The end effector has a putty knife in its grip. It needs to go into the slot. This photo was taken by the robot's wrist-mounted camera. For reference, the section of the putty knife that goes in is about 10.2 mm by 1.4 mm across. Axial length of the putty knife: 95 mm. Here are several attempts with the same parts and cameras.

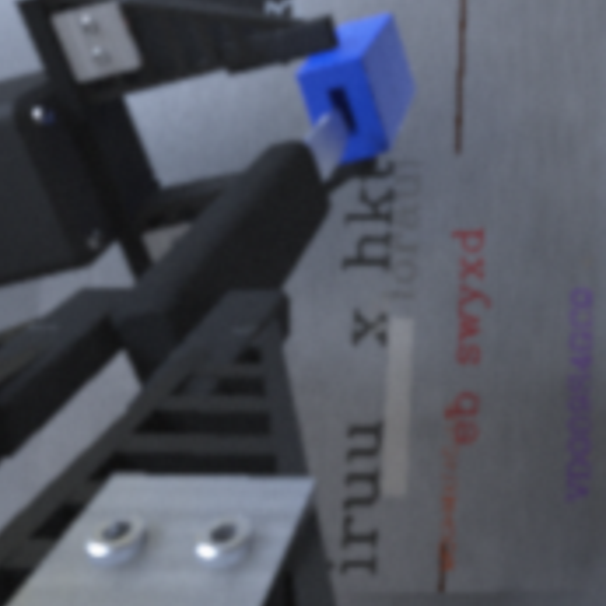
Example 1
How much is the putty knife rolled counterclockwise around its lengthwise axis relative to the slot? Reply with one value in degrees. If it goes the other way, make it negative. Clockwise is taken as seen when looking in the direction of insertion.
1
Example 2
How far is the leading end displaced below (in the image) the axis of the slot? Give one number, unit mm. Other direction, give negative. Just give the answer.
2
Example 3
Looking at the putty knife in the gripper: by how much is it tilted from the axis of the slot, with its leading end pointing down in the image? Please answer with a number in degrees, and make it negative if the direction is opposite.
1
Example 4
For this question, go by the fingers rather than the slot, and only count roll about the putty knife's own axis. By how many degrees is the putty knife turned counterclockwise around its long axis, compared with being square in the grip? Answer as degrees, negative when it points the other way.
15
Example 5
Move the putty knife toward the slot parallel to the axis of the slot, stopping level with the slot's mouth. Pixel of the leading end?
x=345, y=119

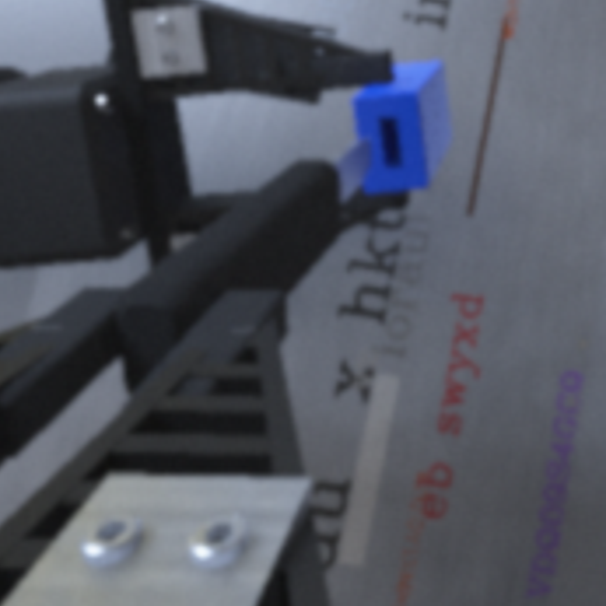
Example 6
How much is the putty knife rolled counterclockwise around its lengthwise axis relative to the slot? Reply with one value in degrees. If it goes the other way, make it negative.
-6
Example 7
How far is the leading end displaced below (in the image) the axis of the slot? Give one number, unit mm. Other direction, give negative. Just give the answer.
0
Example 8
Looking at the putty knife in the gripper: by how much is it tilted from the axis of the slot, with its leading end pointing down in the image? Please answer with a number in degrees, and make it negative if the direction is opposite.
-1
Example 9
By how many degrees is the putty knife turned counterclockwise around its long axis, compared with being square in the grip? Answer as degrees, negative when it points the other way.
0
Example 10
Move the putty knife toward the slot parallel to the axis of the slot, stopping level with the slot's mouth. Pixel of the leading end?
x=376, y=143
